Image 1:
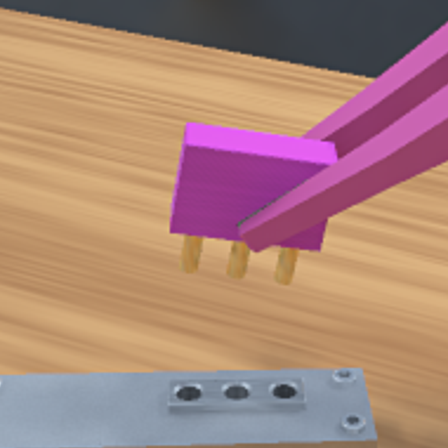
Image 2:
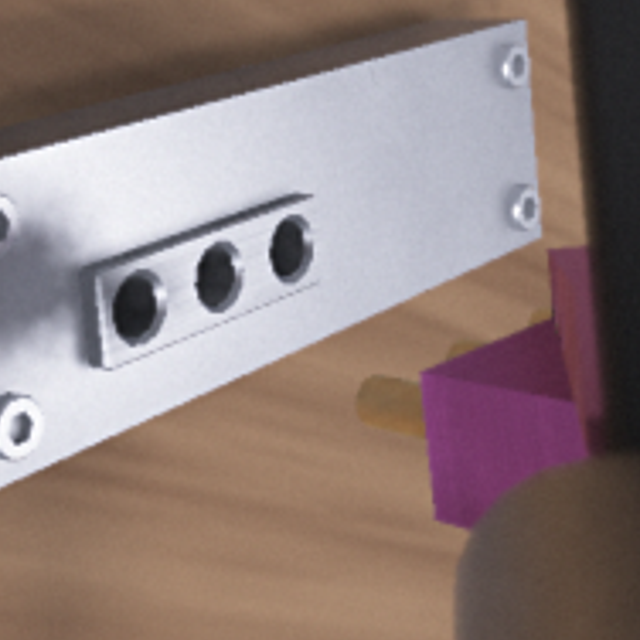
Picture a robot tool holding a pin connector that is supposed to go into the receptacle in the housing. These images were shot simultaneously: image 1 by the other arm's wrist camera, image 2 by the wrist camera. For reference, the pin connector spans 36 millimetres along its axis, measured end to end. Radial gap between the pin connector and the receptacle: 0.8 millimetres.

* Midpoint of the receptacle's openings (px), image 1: (236, 390)
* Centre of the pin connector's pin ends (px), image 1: (235, 274)
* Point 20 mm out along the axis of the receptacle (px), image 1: (239, 321)
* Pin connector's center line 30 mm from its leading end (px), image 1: (257, 167)
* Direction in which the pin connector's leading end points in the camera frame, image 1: [-0.21, 0.93, 0.31]
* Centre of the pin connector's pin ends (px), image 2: (462, 363)
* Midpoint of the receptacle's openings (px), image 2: (219, 276)
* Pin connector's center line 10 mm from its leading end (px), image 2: (541, 378)
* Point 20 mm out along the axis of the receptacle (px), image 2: (370, 294)
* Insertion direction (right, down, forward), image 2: [-0.80, -0.02, 0.60]
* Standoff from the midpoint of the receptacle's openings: 29.7 mm
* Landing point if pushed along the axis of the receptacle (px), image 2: (231, 330)
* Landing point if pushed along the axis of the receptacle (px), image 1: (232, 376)
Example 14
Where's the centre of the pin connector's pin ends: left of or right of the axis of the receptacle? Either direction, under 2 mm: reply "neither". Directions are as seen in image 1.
neither
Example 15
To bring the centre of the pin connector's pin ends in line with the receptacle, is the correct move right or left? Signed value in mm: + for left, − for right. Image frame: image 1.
-1.3
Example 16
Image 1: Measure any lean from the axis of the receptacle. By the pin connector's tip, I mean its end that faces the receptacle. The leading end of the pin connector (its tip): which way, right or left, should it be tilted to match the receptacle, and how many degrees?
Right, 8°
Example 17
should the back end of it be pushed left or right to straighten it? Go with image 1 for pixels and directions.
left
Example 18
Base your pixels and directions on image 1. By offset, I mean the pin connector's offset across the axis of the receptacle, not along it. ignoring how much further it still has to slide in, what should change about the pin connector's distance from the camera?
make it closer
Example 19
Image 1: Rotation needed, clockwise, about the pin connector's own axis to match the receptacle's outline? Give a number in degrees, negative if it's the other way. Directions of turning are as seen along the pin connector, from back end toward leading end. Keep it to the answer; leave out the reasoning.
0
